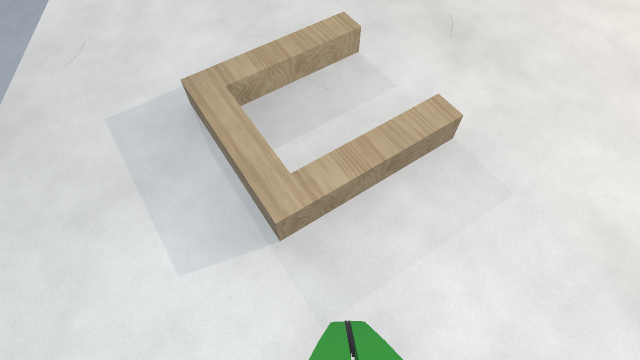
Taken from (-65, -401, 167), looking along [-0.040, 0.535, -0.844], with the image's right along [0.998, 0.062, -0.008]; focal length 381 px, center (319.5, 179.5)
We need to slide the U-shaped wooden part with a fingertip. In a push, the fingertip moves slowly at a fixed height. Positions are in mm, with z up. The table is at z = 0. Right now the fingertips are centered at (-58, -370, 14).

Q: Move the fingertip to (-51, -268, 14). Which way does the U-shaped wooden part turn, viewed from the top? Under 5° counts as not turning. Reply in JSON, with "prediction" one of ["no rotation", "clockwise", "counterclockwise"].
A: {"prediction": "counterclockwise"}

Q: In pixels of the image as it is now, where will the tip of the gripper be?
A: (364, 123)

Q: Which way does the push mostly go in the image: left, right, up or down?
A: up
